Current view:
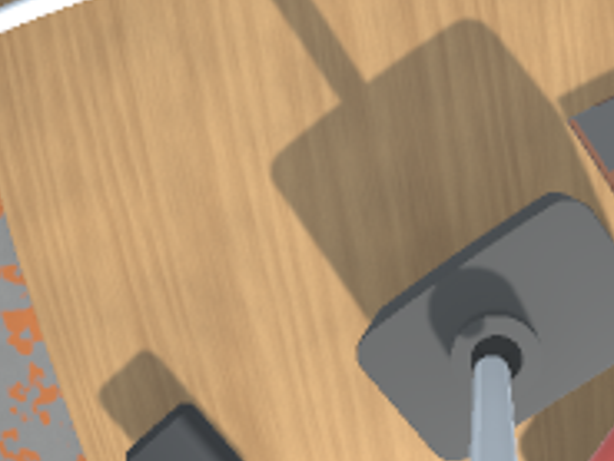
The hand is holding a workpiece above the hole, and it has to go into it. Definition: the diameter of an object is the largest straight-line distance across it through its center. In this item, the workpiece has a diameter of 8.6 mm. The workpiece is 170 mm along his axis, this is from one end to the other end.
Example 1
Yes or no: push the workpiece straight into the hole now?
Yes. It's lined up and straight, so slide it straight in.
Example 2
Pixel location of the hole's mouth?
(496, 359)
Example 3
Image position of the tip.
(491, 372)
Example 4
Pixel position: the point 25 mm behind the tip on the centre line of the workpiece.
(492, 402)
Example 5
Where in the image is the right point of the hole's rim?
(522, 359)
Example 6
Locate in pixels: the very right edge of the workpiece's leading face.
(508, 372)
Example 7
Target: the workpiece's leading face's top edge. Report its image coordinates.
(491, 355)
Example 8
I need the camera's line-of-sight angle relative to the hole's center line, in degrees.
15 degrees
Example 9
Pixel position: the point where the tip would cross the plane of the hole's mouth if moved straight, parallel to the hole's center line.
(491, 363)
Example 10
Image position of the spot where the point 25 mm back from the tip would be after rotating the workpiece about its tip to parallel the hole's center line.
(492, 402)
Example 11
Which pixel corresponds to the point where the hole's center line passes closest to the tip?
(497, 367)
